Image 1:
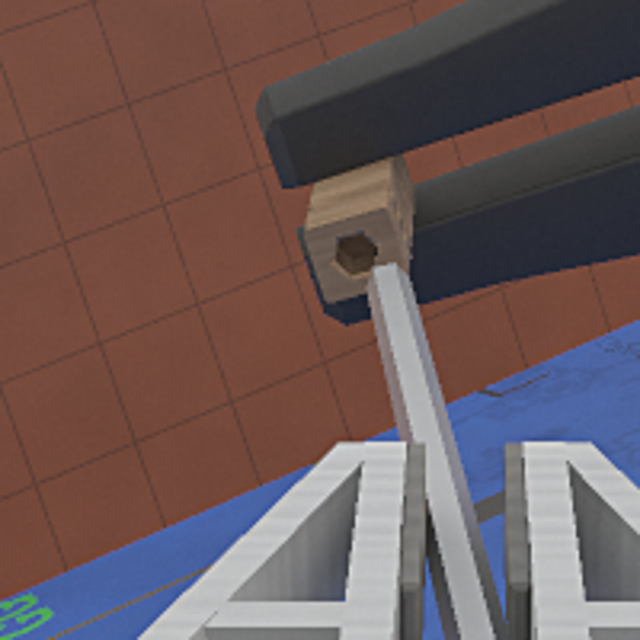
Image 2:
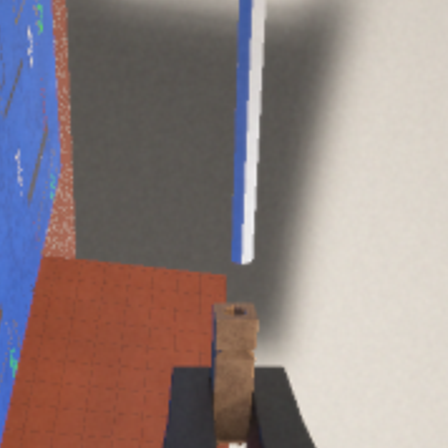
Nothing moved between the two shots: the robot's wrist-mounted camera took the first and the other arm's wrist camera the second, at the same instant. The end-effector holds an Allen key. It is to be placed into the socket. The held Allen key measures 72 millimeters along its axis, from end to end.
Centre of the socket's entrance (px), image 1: [356, 255]
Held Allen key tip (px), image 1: [387, 282]
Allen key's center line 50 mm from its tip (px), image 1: [465, 593]
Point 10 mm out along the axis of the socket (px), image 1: [350, 299]
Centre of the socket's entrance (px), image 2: [235, 311]
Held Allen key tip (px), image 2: [241, 260]
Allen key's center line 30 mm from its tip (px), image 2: [252, 4]
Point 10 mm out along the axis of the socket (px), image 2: [239, 247]
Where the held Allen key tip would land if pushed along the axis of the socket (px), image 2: [237, 318]
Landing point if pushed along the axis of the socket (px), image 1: [391, 244]
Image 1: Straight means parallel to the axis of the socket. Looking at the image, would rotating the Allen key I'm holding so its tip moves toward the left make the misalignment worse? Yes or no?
Yes
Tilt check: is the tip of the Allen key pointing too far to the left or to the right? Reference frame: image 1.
left
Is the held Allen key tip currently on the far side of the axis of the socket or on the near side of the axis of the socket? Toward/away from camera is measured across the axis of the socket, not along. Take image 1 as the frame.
Near side
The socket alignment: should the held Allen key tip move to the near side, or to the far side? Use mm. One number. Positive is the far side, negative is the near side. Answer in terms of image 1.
1
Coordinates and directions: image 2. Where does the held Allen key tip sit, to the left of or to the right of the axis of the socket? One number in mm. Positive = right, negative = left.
0
